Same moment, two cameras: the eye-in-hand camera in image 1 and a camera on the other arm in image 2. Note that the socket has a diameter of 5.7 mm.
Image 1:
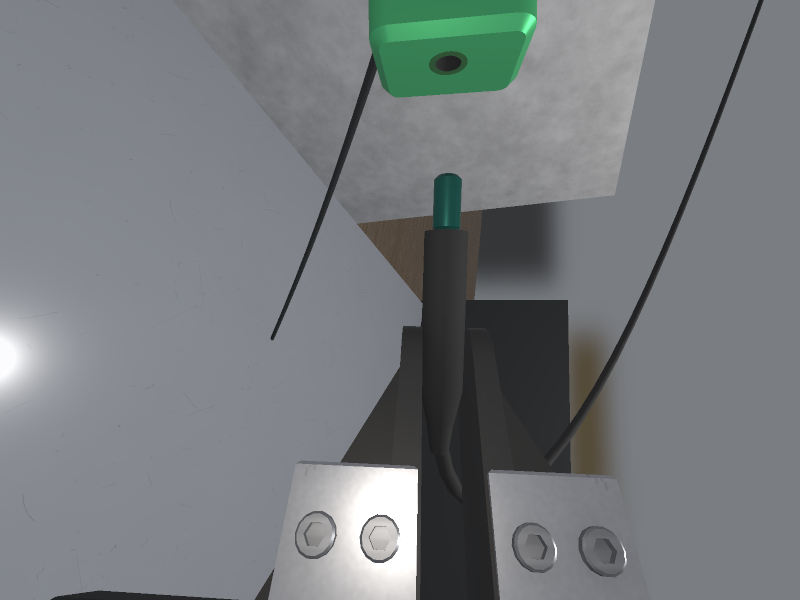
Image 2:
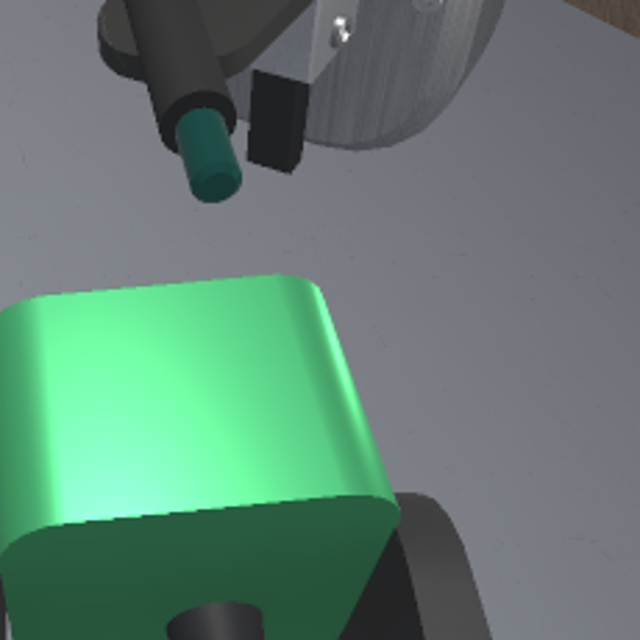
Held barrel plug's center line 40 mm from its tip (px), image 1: (441, 375)
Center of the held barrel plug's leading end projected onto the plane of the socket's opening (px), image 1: (447, 33)
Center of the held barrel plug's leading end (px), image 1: (448, 175)
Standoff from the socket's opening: 27.0 mm

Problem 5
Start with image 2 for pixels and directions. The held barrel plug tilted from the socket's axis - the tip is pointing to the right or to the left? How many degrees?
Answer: 0°

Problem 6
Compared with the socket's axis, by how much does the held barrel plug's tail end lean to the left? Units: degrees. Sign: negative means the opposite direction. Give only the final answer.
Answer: 0
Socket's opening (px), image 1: (448, 63)
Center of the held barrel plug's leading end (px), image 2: (218, 187)
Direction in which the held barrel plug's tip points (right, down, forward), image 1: [0.02, -1.00, -0.06]
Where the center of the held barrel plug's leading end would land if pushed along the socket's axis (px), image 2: (279, 395)
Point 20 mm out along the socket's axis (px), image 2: (134, 240)

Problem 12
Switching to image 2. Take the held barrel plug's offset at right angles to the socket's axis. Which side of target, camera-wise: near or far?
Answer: Far.

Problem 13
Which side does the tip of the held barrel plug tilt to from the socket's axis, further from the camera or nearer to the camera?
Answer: Nearer
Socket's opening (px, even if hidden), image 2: (168, 402)

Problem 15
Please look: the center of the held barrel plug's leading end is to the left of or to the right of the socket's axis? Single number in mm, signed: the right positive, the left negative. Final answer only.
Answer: 9.3

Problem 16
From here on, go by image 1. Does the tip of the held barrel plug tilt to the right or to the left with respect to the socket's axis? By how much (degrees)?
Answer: Right, 2°

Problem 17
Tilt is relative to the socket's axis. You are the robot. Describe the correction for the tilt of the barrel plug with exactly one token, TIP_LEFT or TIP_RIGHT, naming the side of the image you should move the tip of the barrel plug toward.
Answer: TIP_LEFT
